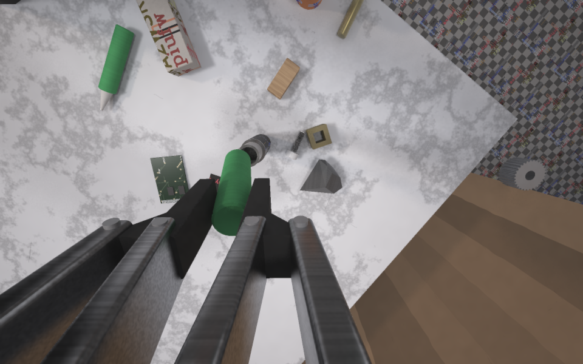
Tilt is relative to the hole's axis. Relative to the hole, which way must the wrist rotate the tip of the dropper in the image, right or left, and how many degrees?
Right, 8 degrees
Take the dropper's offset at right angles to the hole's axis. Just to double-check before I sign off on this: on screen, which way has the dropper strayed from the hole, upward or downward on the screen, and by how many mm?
Upward, 7 mm
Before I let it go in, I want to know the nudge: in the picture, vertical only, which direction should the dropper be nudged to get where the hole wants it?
Down
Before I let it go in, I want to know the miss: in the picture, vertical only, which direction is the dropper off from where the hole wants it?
Up
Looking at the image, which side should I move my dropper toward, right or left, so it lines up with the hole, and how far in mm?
Right, 5 mm
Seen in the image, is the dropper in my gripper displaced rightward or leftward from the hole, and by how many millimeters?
Leftward, 5 mm
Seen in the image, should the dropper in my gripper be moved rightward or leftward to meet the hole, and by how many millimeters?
Rightward, 5 mm
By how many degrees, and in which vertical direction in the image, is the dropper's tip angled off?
12° up
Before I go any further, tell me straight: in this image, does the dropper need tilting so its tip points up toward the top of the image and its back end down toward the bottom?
No
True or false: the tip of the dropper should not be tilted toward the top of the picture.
True
